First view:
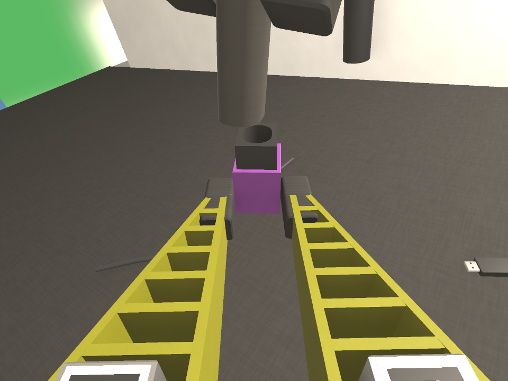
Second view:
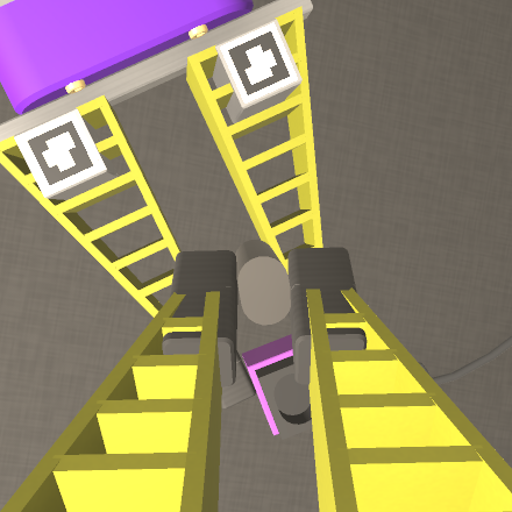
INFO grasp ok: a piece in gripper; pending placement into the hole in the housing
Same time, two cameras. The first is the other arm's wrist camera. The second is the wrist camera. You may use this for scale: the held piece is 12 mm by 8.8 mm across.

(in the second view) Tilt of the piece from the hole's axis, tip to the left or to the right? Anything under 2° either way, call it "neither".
right
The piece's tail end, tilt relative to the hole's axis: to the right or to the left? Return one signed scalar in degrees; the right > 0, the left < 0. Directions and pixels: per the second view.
-3
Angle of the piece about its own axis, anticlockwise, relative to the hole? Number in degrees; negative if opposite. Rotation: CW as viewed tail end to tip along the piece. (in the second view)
-11
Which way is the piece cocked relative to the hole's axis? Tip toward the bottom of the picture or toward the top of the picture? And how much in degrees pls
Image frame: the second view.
up, 5°
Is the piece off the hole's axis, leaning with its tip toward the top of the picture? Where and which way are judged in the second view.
yes
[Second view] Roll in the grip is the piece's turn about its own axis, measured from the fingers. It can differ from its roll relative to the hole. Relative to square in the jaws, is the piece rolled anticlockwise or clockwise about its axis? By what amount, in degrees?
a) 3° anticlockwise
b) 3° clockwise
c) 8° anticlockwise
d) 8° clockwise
c
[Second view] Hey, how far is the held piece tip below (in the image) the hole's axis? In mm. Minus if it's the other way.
-35
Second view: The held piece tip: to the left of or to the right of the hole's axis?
left
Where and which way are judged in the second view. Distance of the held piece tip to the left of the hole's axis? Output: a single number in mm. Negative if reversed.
+13
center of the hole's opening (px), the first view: x=257, y=133
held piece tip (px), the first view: x=241, y=115
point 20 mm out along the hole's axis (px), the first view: x=255, y=76
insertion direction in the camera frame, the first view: [0.03, 0.79, 0.62]
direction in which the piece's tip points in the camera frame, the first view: [-0.05, 0.82, 0.57]
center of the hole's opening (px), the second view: x=296, y=399
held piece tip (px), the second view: x=256, y=267
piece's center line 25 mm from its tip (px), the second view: x=263, y=287
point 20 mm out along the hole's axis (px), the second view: x=310, y=421
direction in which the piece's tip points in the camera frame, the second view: [-0.06, -0.19, 0.98]
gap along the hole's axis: 24 mm
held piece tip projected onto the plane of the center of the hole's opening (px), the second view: x=246, y=262
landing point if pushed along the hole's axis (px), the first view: x=247, y=202
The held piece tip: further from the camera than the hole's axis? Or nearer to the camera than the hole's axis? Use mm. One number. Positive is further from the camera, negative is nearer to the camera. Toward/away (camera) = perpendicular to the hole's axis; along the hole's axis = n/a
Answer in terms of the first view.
-37
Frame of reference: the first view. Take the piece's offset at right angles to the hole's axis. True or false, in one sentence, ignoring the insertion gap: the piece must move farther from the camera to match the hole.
True, it must move farther from the camera.
